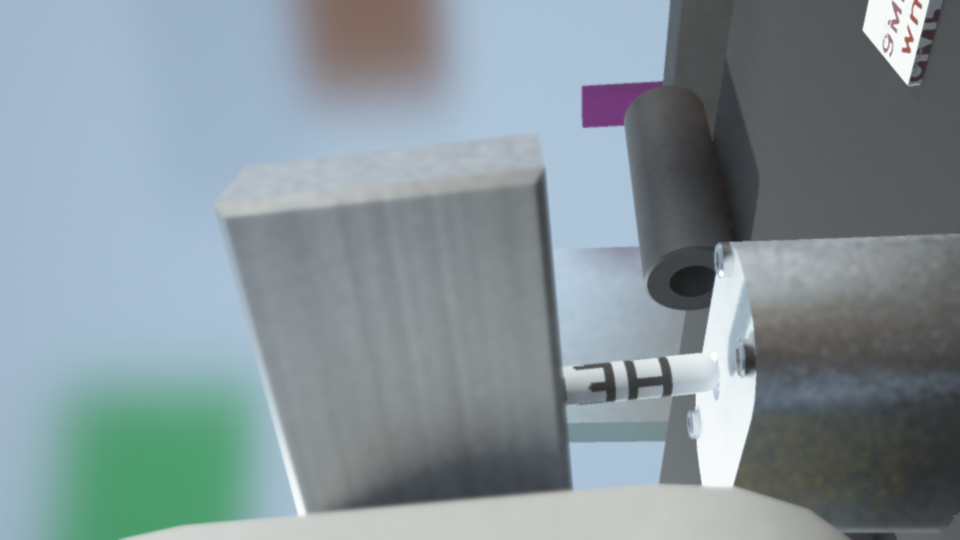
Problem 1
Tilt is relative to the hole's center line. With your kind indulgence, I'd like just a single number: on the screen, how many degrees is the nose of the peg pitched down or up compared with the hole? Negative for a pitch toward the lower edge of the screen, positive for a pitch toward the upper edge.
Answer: +4.4°

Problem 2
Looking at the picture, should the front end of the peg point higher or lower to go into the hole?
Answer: lower

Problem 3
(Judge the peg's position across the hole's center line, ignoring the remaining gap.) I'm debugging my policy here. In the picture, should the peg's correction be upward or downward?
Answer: Downward

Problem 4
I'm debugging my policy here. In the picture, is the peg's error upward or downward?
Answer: Upward

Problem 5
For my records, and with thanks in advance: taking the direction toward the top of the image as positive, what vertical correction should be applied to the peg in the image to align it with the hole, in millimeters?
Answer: -0.8 mm

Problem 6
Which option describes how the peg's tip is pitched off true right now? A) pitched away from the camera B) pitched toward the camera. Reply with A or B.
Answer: A

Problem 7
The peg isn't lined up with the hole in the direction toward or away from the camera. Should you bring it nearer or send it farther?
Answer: Farther

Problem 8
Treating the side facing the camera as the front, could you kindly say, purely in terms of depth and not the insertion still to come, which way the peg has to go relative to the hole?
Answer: Toward the back
